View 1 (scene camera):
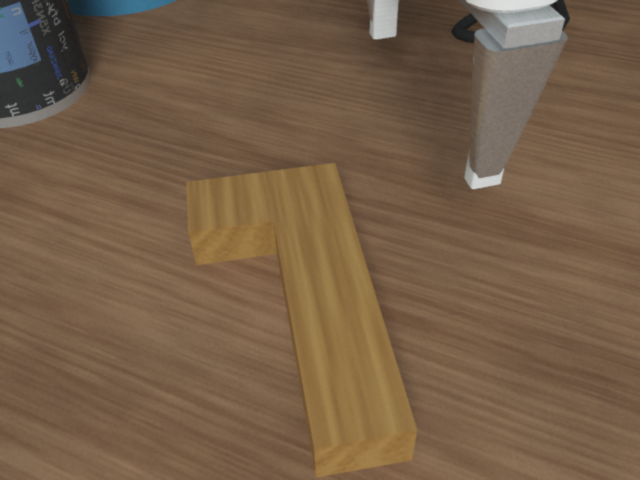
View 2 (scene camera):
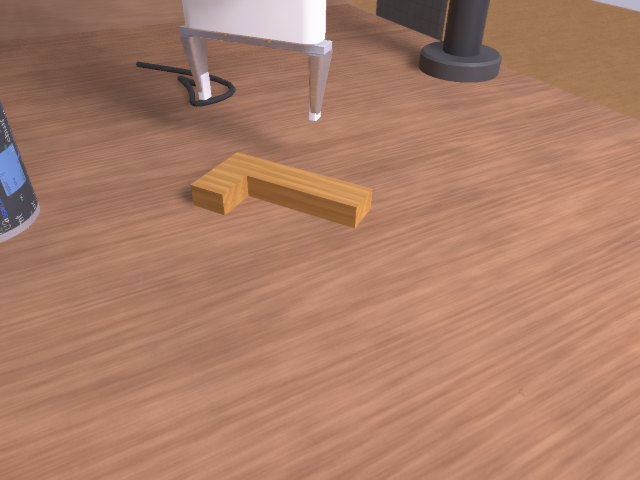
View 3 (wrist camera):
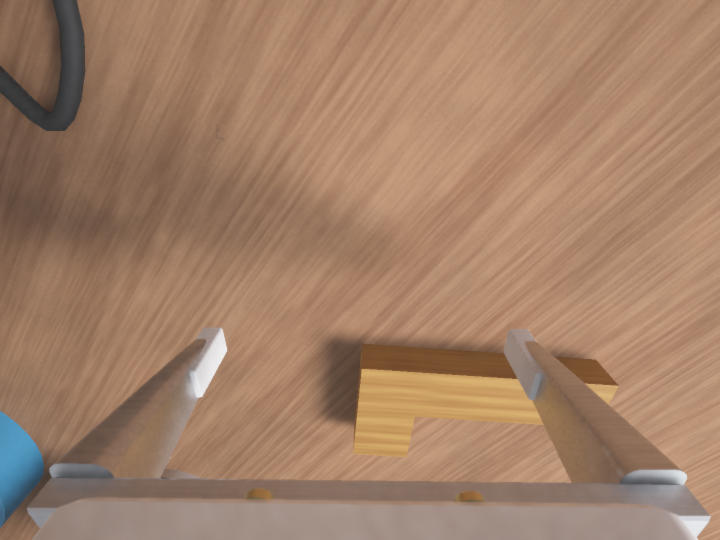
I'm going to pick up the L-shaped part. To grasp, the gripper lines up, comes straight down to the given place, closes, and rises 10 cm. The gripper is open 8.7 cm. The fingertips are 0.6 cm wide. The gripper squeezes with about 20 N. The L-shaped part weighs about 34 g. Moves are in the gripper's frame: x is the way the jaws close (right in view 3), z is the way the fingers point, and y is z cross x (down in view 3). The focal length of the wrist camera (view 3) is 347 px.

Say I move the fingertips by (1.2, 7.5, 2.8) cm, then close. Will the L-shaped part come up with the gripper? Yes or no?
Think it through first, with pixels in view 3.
Open fingertips: (298, 427) and (479, 428)
Their height above the table: 1.0 cm
Way in: clear.
The fingers overlap it by 0.6 cm from their tips.
Width at the pads: 2.5 cm
Once gripped, the pads press on it head-on.
Weight: about 34 g
Center of mass: (457, 393), 3.9 cm horizontally from the middle of where it's gripped
The pads can hold that.
Answer: Yes

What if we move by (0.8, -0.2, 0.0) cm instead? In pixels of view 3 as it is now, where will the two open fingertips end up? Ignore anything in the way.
(249, 334) and (531, 335)

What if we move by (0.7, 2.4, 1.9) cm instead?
(270, 358) and (492, 359)
